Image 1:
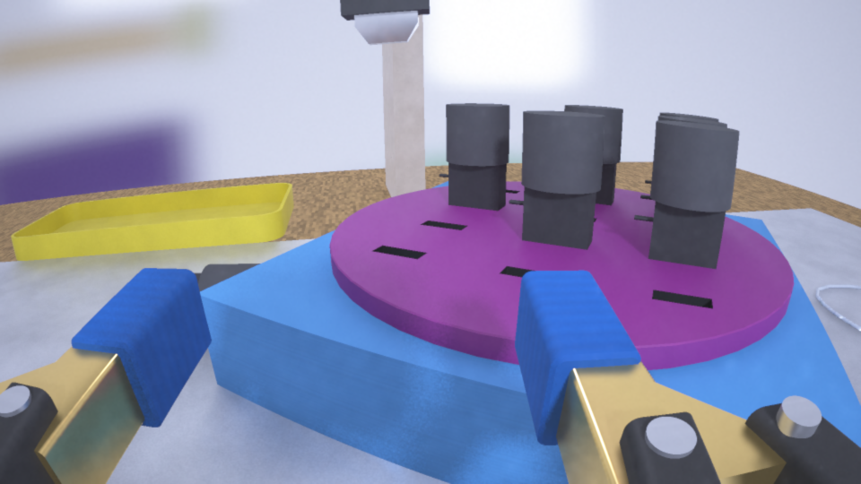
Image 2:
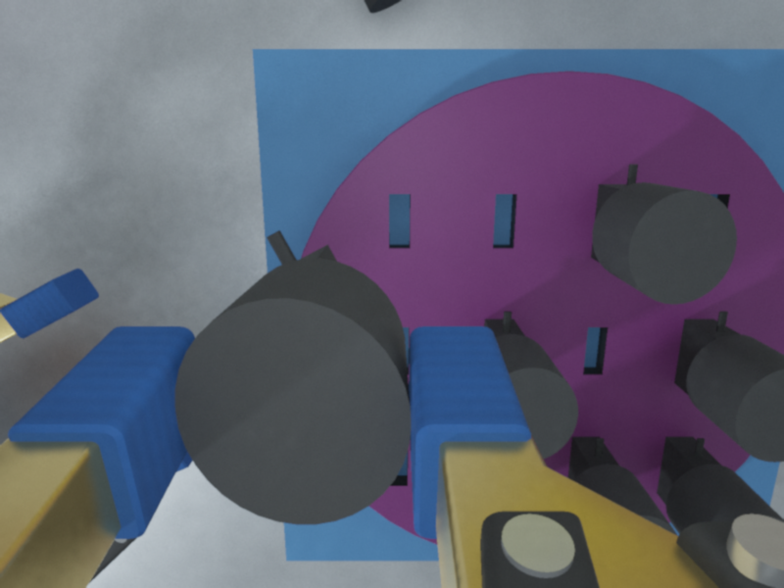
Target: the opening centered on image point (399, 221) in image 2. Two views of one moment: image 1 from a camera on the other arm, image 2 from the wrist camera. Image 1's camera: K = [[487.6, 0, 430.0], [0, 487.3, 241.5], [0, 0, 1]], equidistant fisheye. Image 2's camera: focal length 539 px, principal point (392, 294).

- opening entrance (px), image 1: (399, 252)
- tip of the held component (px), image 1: (388, 43)
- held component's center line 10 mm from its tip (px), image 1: (386, 8)
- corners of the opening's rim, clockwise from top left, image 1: (371, 251), (382, 245), (427, 252), (417, 259)
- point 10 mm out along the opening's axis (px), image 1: (398, 223)
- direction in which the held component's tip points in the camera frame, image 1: [0.05, 0.95, 0.30]
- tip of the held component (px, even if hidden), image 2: (339, 300)
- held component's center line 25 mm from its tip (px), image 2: (324, 337)
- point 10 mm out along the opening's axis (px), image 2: (400, 226)
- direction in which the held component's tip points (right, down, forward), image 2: [0.00, -0.24, 0.97]
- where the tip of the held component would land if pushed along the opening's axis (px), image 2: (358, 241)
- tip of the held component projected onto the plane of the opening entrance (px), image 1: (394, 268)
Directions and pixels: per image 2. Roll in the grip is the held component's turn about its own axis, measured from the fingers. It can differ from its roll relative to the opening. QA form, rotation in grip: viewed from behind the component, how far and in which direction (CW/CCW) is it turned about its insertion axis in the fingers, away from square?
27° CCW
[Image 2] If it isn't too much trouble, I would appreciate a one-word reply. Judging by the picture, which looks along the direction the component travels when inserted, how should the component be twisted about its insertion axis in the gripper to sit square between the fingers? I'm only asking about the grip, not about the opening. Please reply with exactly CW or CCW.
CW
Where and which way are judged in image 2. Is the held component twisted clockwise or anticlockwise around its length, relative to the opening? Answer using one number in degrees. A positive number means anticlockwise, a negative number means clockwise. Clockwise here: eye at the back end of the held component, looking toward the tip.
27
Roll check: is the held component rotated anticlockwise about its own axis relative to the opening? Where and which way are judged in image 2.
yes
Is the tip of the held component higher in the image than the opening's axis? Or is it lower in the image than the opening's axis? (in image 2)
lower
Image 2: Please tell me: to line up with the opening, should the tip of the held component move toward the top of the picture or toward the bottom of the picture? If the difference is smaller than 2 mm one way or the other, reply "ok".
up
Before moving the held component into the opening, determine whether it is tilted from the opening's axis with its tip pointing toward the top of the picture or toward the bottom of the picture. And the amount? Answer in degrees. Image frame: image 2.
3° down
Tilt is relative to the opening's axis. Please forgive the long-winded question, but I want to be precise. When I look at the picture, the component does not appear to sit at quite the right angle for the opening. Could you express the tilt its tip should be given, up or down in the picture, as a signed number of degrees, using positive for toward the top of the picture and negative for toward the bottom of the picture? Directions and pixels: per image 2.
+3°
